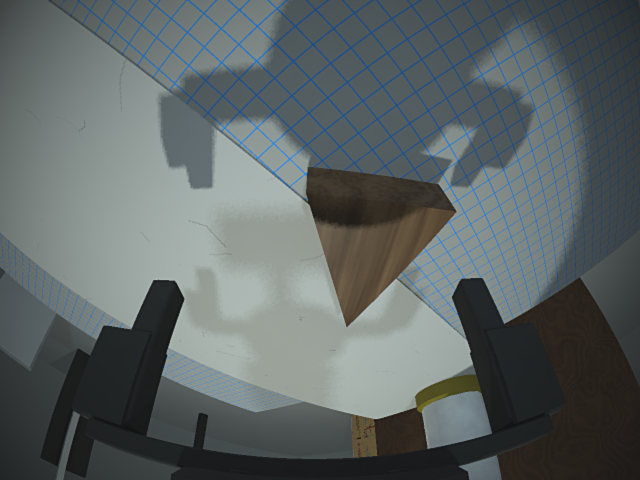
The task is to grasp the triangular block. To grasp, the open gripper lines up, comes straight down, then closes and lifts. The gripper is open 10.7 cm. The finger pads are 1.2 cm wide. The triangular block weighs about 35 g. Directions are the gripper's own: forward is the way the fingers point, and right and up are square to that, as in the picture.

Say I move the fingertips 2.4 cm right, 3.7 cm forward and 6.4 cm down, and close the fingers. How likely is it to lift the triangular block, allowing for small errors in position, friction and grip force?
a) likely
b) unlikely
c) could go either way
c

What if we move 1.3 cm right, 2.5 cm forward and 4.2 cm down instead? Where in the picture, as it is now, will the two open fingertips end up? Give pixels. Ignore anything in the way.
(244, 303) and (437, 300)

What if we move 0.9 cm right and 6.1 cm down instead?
(236, 360) and (430, 356)

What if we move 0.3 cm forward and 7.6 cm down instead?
(228, 365) and (408, 364)

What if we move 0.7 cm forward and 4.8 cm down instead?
(217, 336) and (419, 335)

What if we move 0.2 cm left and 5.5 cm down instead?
(214, 353) and (414, 353)

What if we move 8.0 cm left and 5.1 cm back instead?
(10, 360) and (223, 426)

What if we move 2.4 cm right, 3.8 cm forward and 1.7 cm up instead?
(249, 195) and (478, 198)

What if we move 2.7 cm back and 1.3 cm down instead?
(175, 364) and (461, 362)
